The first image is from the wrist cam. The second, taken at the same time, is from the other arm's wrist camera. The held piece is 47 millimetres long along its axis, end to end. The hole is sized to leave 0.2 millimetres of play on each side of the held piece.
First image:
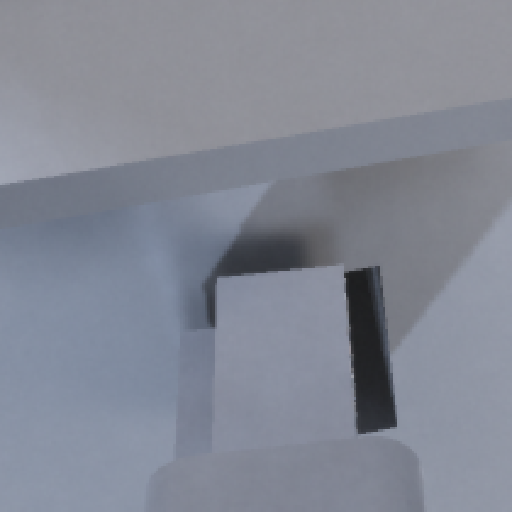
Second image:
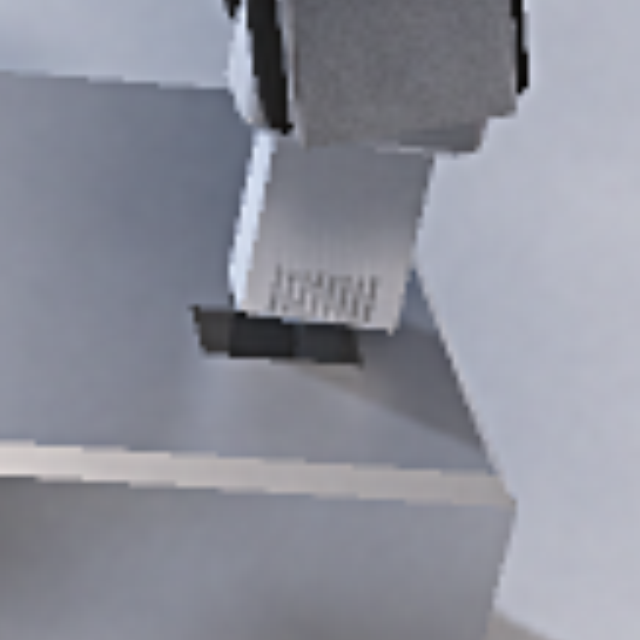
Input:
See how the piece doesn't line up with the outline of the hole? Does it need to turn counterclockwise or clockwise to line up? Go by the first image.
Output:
counterclockwise

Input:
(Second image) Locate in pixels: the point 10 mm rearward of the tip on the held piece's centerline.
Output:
(336, 180)

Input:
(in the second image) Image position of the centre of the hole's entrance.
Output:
(276, 335)

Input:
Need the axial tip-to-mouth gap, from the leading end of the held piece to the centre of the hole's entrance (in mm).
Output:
1.7

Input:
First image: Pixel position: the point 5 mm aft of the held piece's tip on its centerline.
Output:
(290, 421)

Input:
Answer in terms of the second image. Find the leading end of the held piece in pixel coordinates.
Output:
(310, 304)

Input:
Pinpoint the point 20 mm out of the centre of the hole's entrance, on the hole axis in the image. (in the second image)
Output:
(325, 90)

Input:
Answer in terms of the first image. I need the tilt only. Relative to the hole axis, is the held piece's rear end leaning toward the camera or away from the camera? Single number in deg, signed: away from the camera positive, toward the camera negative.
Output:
-2

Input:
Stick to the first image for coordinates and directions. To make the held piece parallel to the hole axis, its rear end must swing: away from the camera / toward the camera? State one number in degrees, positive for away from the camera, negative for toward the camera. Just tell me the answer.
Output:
2

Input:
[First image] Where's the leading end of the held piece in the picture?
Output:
(288, 353)

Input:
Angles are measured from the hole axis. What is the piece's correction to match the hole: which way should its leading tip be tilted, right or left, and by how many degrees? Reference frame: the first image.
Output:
Left, 5 degrees

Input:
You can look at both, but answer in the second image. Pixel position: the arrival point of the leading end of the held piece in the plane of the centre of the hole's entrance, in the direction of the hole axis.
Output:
(306, 323)

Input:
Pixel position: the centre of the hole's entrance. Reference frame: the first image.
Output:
(327, 359)

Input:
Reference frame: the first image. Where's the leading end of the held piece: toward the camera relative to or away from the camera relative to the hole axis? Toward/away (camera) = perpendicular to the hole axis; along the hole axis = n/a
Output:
toward

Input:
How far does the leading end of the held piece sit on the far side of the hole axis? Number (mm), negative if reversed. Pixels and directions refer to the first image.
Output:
-2.6

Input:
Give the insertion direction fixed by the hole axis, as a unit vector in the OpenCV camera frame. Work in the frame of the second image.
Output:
[-0.12, 0.86, 0.50]

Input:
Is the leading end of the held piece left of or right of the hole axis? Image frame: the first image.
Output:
left

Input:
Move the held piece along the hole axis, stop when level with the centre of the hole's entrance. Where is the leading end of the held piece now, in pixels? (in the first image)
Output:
(285, 332)
